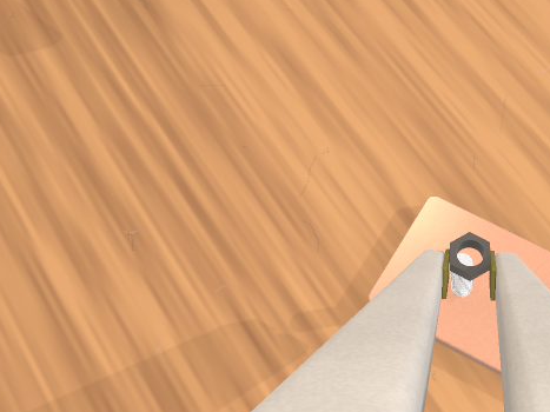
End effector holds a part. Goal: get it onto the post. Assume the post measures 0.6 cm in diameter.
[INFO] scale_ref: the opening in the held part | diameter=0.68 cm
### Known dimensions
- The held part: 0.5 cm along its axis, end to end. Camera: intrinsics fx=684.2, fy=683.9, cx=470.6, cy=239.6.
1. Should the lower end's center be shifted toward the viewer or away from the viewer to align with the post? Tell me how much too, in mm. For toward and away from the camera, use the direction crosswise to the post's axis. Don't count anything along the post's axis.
Away, 2 mm

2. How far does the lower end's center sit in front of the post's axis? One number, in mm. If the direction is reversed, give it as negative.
2

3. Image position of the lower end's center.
(469, 260)

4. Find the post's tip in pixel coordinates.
(461, 263)

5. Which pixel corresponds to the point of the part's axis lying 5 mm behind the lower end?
(470, 253)

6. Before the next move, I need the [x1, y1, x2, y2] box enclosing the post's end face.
[450, 252, 472, 273]

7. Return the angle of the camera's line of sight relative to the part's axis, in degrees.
21°

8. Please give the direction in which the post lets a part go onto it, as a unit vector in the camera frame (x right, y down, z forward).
[-0.01, 0.38, 0.92]

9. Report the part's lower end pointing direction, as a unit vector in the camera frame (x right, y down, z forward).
[-0.07, 0.38, 0.92]

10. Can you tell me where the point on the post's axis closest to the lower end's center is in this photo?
(461, 252)

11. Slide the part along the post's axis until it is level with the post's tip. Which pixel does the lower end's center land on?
(468, 270)

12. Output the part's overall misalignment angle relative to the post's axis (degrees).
3°
